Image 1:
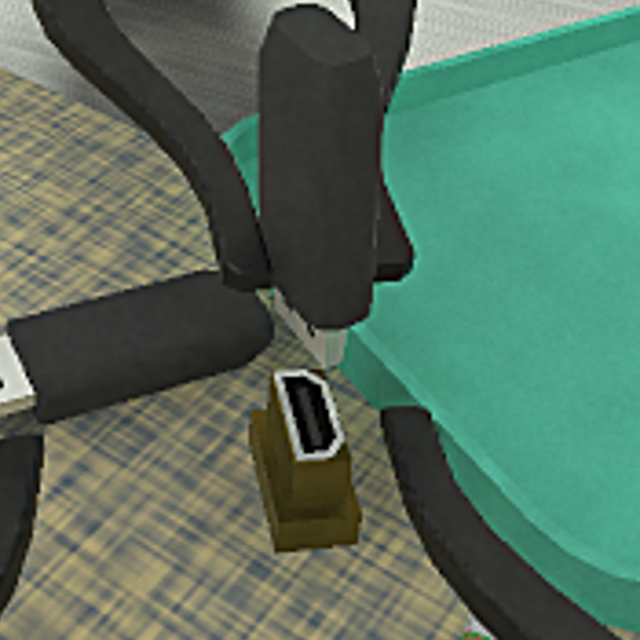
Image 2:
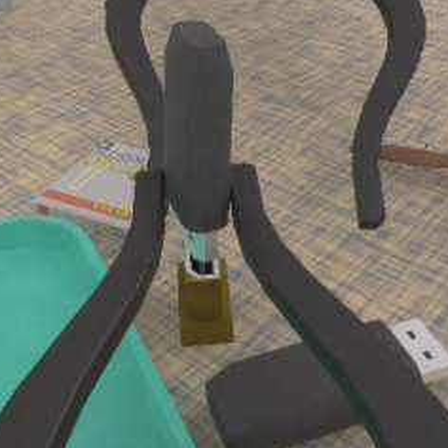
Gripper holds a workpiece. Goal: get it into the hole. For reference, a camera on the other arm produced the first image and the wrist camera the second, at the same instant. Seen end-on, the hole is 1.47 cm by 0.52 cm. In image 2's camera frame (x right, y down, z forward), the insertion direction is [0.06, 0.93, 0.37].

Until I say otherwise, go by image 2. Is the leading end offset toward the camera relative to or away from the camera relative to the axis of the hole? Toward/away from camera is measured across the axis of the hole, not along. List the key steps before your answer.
Image 2: leading end at x=195, y=243, hole at x=201, y=254
Image 1: leading end at x=312, y=333, hole at x=310, y=412
Let g be the gap along the axis, d the offset away from image 2's camera, and s the offset to the right in image 2
s ≈ -1.1 mm
In image 2 it looks 2.4 mm out along the axis: 0.79 g + 0.61 d = 2.4
In image 1 it looks 11.0 mm out along the axis: 0.69 g - 0.69 d - 0.22 s = 11.0
Solving: g = 8.5 mm, d = -7.1 mm
Answer: toward
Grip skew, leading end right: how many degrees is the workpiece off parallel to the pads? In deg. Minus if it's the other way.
-4
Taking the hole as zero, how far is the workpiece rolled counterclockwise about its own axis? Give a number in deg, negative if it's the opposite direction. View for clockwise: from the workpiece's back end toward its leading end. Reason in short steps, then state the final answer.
Across its leading end, its midline runs from x=185, y=245 to x=204, y=241
Matched to the hole, that would run from x=185, y=243 to x=205, y=243
So it's rolled about 18° counterclockwise
Answer: 18
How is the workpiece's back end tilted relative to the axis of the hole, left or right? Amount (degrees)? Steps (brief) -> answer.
Leading end at x=195, y=243
30 mm back along its center line: x=197, y=121
If it were straight, that would be at x=186, y=122
The difference has a component of 10.8 px right
At about 4.86 px/mm, that's 10.8 / 4.86 = 2.2 mm
Its back end leans asin(2.2 / 30) = 4° that way, so its leading end points left
Answer: right, 4 degrees
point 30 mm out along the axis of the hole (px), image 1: x=331, y=249
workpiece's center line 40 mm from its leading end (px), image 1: x=318, y=99
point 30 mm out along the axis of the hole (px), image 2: x=193, y=140
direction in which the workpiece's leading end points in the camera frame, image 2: [-0.01, 0.93, 0.36]
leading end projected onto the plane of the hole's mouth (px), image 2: x=197, y=275
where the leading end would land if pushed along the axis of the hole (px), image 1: x=307, y=376
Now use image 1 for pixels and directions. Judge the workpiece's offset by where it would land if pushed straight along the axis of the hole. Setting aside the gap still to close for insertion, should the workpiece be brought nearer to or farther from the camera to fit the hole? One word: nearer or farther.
nearer
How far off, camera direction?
7.1 mm too far from the camera.
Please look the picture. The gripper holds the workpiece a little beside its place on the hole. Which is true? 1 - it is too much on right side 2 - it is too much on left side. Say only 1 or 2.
2
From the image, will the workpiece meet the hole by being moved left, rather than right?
No
